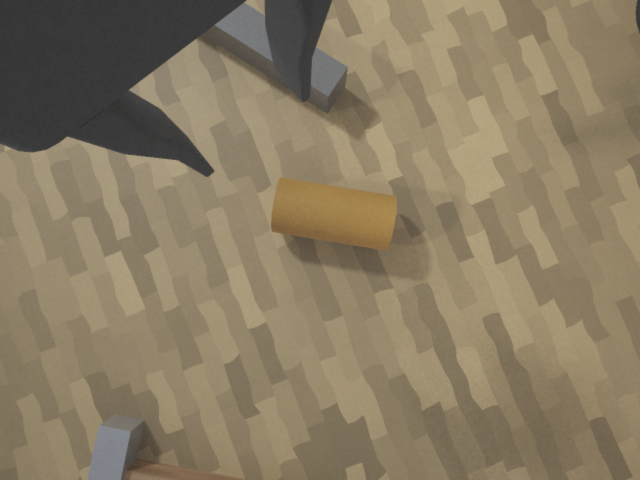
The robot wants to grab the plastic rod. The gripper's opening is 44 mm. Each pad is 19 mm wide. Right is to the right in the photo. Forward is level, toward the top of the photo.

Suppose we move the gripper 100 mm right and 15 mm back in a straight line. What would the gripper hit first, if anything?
Nothing
